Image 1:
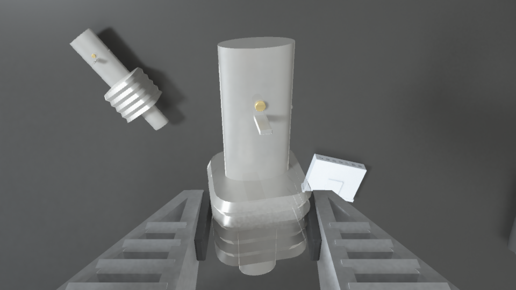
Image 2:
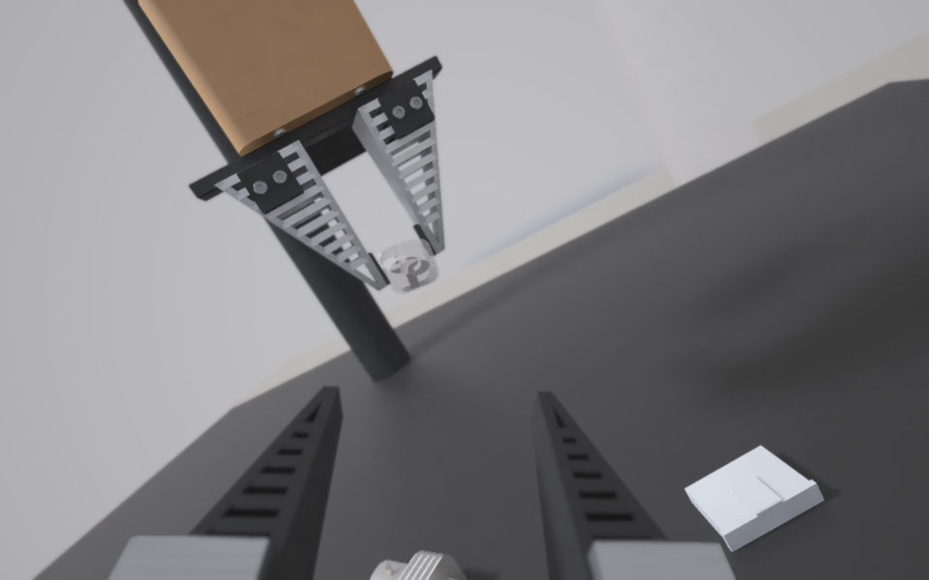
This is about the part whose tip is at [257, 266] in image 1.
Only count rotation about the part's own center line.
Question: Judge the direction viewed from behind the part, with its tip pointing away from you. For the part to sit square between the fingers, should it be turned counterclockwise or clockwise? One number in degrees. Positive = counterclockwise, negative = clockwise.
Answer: -11
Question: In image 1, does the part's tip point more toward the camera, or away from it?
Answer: Away
